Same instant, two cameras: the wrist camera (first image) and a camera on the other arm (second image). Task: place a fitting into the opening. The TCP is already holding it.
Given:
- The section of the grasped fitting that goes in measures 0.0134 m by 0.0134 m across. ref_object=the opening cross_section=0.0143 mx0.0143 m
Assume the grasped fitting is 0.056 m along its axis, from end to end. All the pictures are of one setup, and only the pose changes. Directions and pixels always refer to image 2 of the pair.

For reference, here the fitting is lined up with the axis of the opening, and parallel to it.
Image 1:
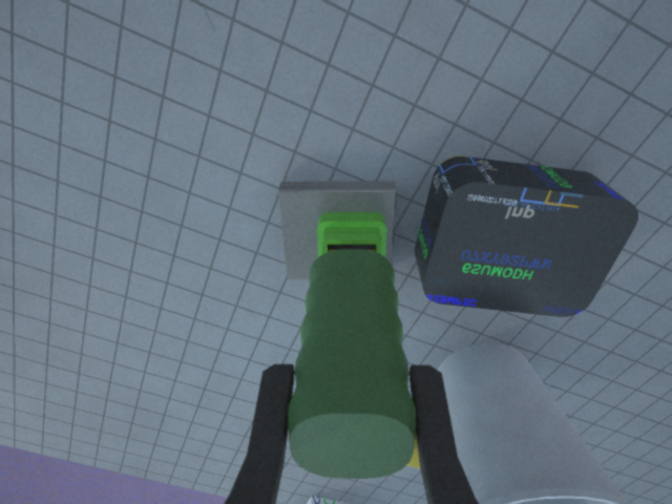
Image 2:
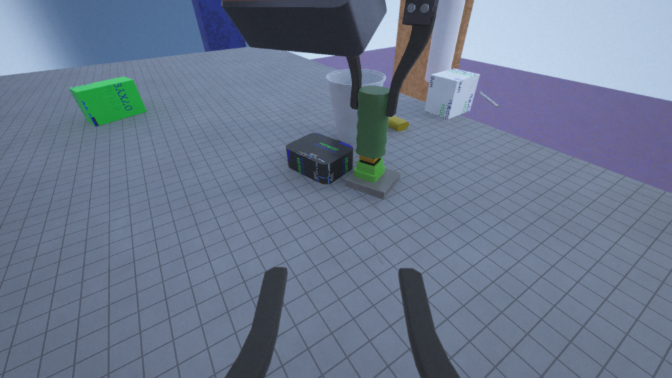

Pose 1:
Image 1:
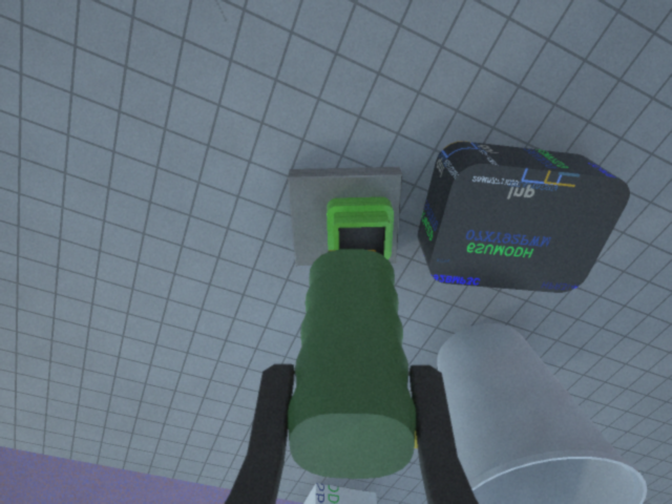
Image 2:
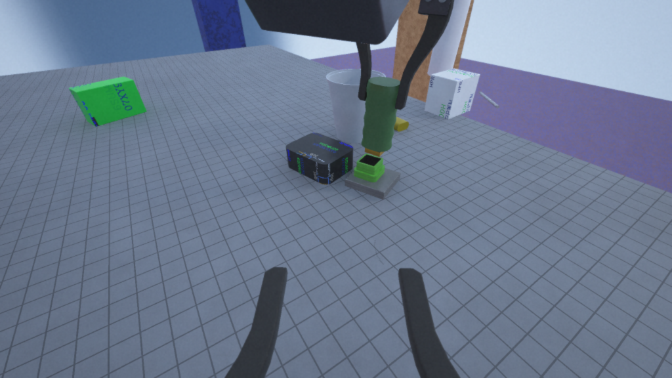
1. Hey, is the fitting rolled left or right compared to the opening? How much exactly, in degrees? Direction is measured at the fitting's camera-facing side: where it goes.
0°
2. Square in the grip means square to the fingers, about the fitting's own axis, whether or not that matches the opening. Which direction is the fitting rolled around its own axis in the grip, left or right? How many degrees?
0°
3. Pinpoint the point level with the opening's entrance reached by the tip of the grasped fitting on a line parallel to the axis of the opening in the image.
(374, 160)

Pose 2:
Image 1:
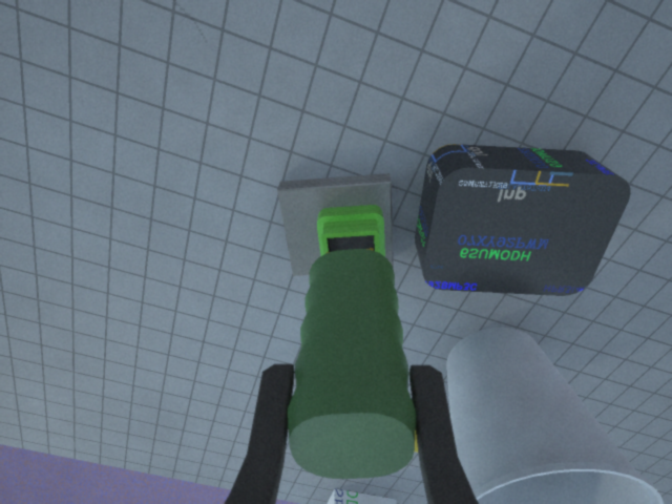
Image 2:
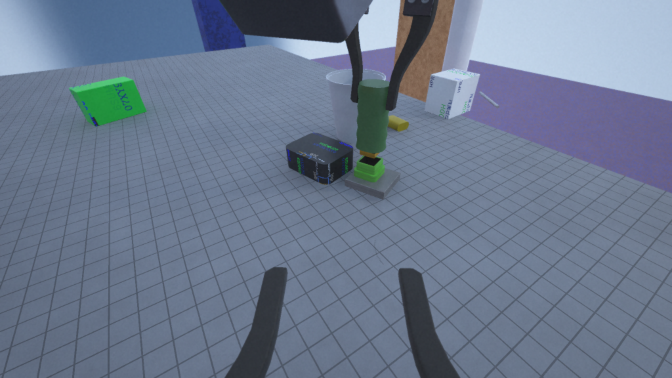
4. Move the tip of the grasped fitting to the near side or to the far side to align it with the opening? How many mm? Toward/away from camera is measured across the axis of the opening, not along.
0.2 mm to the far side
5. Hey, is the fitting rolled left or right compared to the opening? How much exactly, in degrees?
2° right
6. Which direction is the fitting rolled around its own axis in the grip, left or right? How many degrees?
6° right
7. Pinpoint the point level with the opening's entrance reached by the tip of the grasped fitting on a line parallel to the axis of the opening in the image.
(370, 160)

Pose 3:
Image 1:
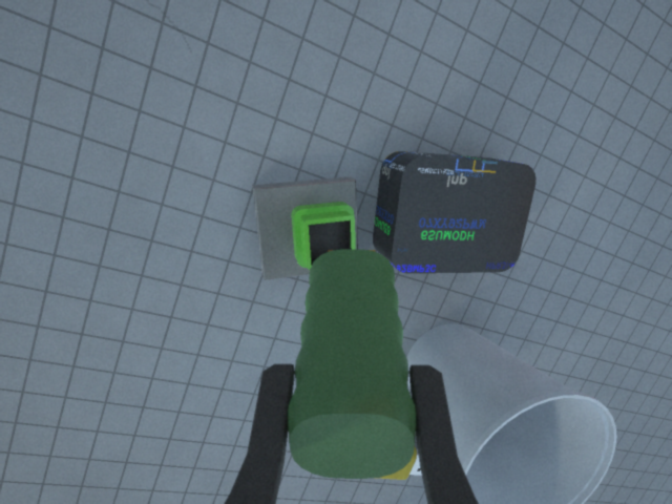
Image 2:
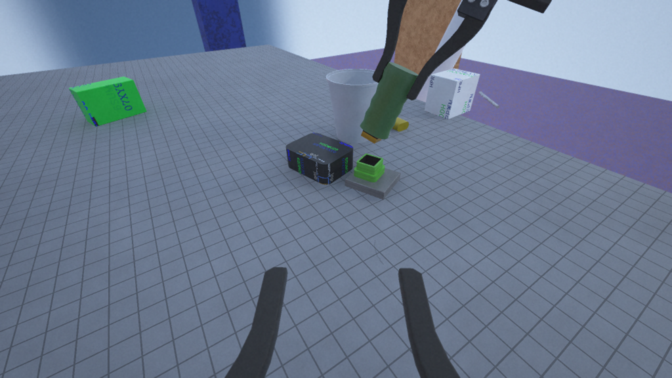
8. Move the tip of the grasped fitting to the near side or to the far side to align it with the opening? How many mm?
2.8 mm to the near side
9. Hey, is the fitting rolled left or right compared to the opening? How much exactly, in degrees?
1° right
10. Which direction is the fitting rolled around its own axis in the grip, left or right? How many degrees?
1° right
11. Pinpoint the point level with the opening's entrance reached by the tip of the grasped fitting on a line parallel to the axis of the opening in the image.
(369, 158)
